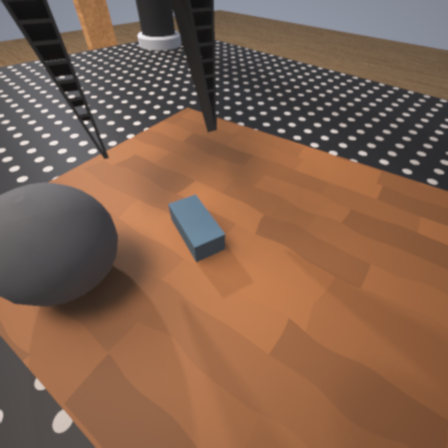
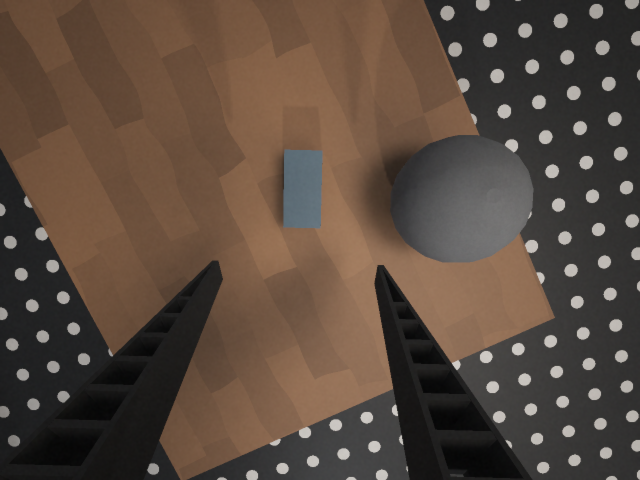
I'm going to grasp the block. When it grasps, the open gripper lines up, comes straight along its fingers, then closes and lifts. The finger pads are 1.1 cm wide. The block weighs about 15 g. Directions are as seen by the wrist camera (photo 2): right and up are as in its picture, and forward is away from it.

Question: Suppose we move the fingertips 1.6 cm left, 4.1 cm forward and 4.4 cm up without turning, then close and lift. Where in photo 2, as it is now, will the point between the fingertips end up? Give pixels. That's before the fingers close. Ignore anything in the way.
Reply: (277, 192)

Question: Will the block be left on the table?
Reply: No

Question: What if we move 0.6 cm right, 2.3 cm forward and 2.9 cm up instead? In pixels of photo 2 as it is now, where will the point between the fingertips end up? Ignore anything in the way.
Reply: (313, 214)

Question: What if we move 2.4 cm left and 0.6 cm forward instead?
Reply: (250, 270)
